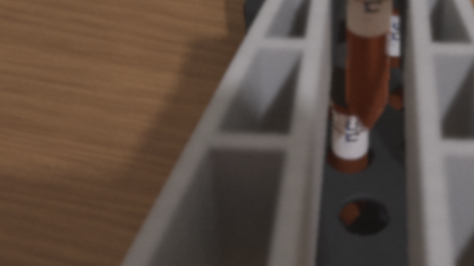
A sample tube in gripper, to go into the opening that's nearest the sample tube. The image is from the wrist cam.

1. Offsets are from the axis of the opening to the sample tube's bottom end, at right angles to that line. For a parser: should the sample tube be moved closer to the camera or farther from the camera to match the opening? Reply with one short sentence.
It should be moved closer to the camera.
